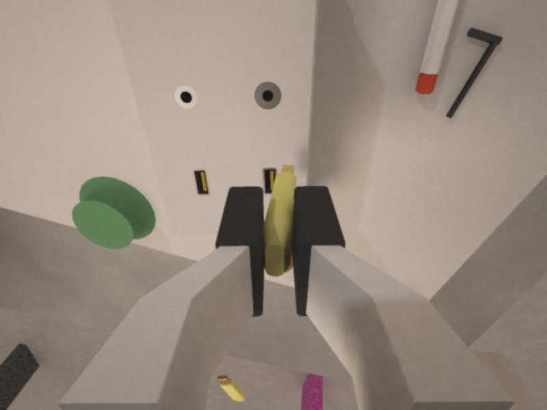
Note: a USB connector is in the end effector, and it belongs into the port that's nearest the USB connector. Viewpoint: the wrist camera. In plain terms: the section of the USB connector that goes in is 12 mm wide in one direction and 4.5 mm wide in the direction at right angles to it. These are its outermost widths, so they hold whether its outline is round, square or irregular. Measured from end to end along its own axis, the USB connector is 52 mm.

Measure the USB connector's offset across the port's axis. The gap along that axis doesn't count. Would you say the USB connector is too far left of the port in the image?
No

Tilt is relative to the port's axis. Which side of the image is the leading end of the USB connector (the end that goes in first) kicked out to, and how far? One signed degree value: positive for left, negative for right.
-6°

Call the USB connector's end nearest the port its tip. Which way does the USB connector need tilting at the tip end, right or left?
Left

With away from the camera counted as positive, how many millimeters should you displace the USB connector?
7 mm

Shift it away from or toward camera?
Away

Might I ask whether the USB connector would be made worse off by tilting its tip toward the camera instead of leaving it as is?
No
